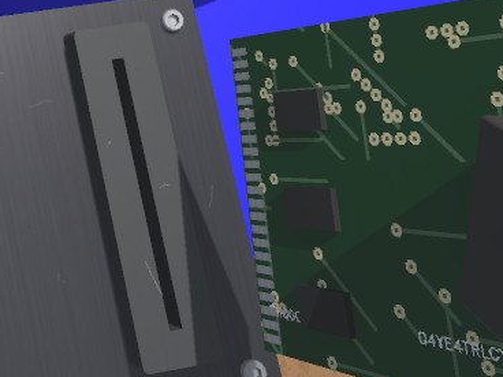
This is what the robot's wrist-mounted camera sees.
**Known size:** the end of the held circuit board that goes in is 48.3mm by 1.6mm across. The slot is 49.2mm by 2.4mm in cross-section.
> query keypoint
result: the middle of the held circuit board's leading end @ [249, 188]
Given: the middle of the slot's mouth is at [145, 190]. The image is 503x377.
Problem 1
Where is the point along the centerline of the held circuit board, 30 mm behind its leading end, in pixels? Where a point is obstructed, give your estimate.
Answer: [403, 197]
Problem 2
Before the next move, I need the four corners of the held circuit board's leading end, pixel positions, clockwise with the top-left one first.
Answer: [228, 42], [237, 42], [272, 345], [263, 346]
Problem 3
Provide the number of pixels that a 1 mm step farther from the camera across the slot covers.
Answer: 5.2
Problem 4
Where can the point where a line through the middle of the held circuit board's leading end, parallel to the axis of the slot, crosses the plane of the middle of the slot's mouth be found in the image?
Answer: [181, 181]
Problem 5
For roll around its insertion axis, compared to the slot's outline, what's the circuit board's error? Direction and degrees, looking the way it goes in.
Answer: Clockwise 8°
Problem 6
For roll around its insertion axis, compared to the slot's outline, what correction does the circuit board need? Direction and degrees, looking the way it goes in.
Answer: Counterclockwise 8°
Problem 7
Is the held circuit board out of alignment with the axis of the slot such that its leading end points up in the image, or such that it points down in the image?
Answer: Down
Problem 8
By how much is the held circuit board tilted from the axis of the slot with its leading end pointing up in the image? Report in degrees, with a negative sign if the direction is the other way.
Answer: -2
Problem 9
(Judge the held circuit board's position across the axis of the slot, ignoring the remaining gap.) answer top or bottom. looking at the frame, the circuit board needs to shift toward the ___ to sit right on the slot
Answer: bottom
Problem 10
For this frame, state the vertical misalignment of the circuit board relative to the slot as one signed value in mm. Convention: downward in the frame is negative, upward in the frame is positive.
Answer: +2 mm
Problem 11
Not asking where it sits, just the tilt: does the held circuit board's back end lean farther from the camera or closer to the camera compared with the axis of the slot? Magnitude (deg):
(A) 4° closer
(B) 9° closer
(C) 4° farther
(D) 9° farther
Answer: D
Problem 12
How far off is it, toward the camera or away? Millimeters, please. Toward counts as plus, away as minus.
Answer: -7 mm
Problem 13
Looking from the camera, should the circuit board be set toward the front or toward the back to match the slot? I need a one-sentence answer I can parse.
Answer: It should be set toward the front.
